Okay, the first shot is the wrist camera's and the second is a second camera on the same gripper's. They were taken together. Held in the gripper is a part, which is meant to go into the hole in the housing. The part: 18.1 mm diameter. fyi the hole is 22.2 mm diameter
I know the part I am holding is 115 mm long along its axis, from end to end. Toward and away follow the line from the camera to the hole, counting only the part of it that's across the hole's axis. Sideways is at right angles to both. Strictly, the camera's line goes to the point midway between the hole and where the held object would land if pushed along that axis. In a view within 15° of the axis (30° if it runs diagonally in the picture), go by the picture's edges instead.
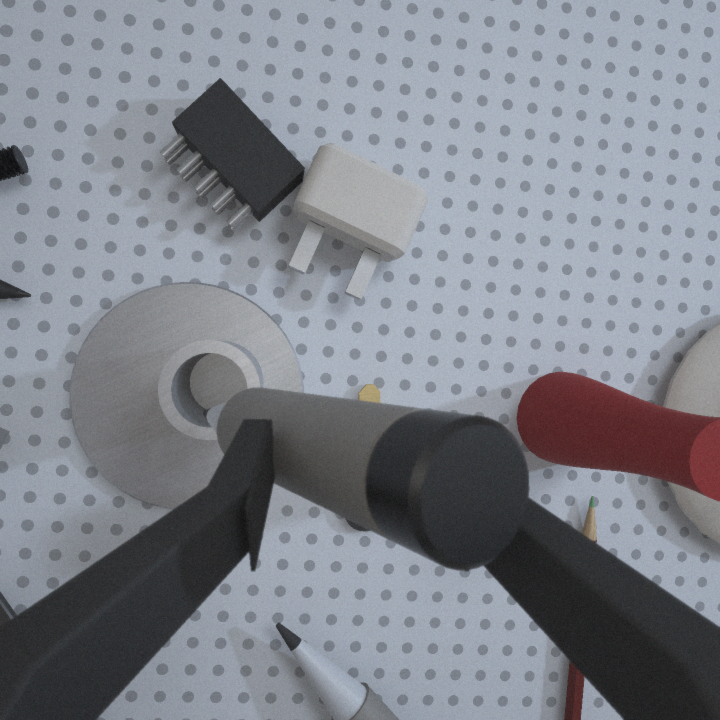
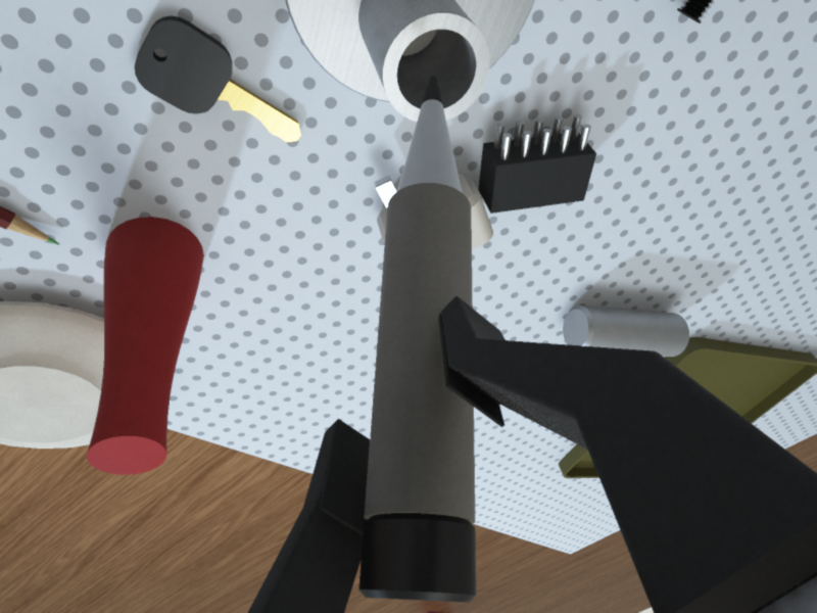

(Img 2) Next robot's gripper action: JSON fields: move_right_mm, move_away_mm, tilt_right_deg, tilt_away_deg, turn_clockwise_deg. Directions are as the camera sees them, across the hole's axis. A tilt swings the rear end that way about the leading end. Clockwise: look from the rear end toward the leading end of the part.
{"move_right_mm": 1.7, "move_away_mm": 5.3, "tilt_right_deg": 21, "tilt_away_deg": -7, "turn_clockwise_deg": 0}
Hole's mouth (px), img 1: (209, 390)
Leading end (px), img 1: (206, 413)
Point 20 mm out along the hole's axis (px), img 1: (201, 395)
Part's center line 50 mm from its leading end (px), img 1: (272, 432)
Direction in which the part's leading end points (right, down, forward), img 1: [-0.49, -0.01, 0.87]
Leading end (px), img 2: (433, 79)
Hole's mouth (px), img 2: (436, 72)
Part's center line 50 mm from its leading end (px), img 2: (428, 245)
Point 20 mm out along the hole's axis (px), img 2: (457, 106)
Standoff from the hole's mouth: 11.9 mm
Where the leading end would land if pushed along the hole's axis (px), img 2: (422, 59)
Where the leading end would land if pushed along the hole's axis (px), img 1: (210, 408)
